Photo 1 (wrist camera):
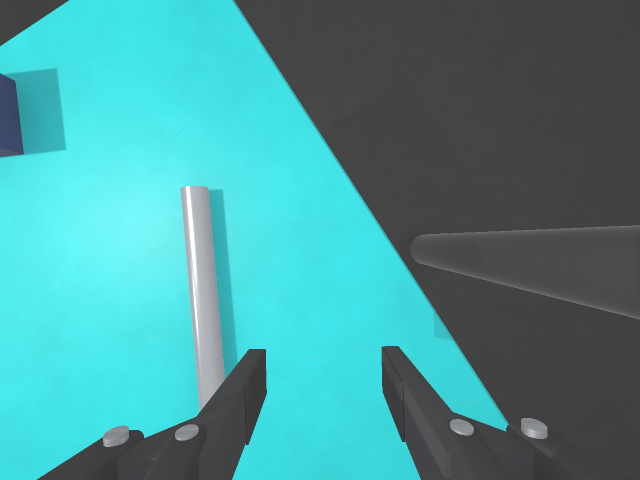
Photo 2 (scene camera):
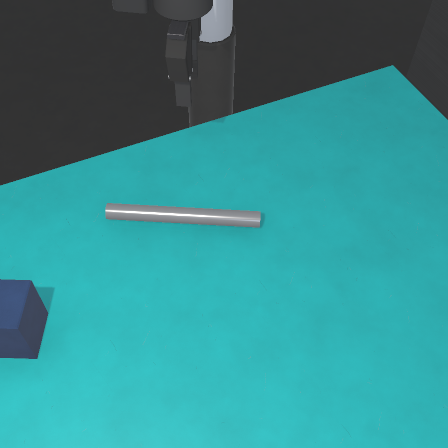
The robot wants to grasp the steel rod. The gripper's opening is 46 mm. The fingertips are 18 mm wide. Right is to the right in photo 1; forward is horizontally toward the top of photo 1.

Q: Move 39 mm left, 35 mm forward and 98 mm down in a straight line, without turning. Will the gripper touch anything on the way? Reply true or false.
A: false
